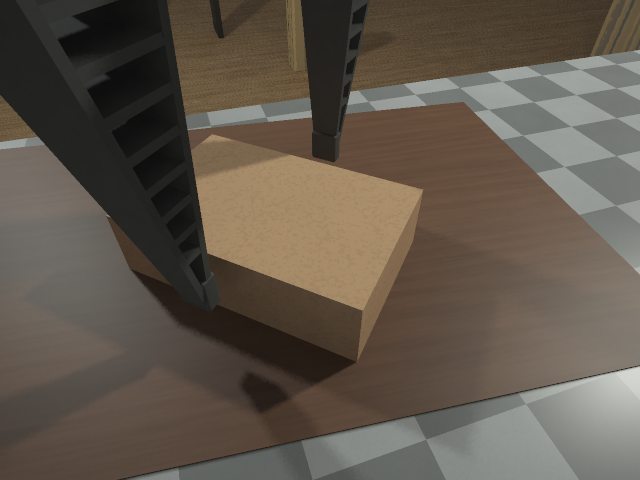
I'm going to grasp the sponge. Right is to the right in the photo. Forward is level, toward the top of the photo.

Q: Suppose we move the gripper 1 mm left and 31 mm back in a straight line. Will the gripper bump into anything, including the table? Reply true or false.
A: true
